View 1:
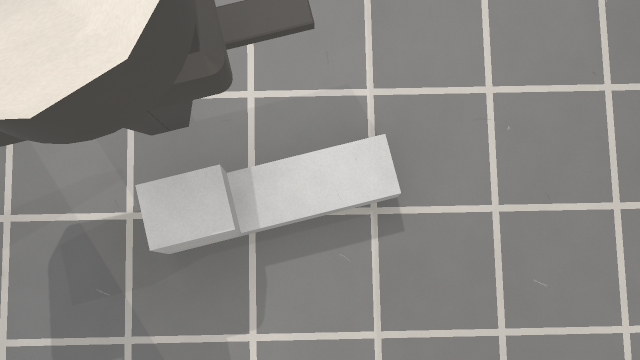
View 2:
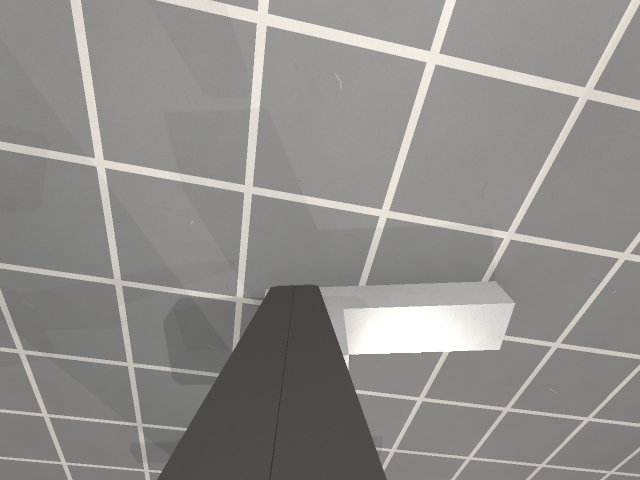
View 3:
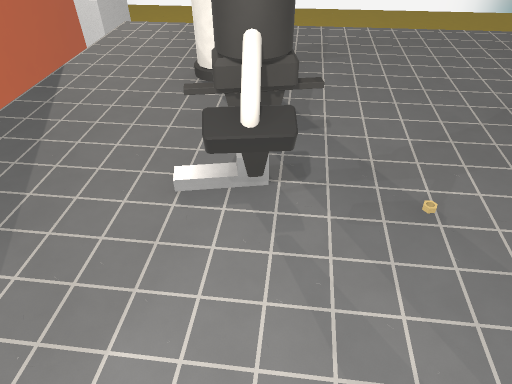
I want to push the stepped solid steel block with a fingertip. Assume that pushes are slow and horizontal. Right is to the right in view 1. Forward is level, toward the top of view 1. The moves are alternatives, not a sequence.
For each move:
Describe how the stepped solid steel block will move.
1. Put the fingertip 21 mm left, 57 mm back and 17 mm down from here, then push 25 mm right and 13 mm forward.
It slides along with almost no turn.
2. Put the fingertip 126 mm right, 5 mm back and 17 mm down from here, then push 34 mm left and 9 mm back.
It slides along with almost no turn.
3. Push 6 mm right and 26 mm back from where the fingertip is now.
It slides, and turns counterclockwise by about 5° (seen from above).
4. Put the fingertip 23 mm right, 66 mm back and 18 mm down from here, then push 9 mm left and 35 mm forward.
It slides, and turns clockwise by about 15° (seen from above).
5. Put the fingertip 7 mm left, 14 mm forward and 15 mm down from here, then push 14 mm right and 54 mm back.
It slides, and turns counterclockwise by about 20° (seen from above).
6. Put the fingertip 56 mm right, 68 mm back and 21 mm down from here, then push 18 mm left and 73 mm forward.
It slides, and turns counterclockwise by about 50° (seen from above).
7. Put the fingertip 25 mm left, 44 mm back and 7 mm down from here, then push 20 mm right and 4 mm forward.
It slides along with almost no turn.
